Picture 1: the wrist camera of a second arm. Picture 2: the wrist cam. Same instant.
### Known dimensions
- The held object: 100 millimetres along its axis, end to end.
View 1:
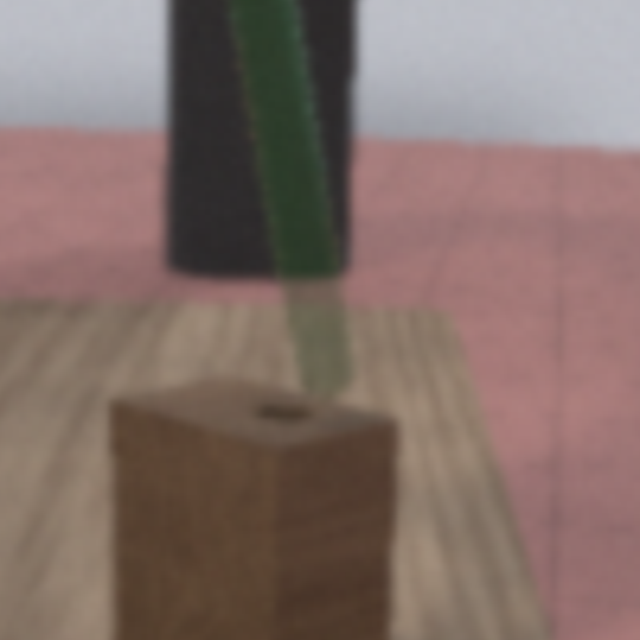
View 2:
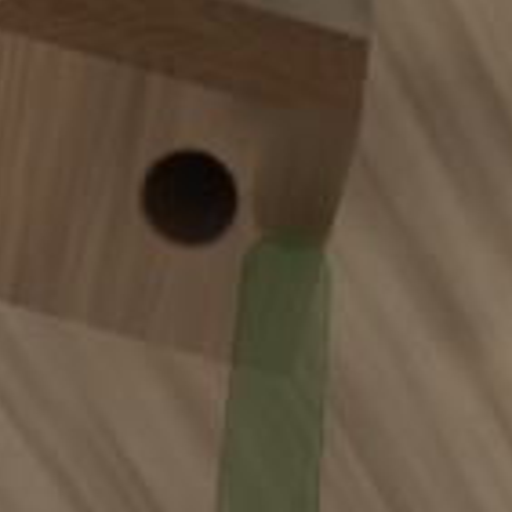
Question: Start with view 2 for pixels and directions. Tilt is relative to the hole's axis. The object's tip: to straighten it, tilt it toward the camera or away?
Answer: Away, by 20°.
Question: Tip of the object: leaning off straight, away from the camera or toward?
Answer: Toward
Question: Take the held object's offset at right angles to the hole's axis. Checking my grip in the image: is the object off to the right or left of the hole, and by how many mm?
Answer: Right, 10.1 mm
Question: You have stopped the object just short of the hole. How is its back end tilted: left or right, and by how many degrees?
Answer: Right, 7°
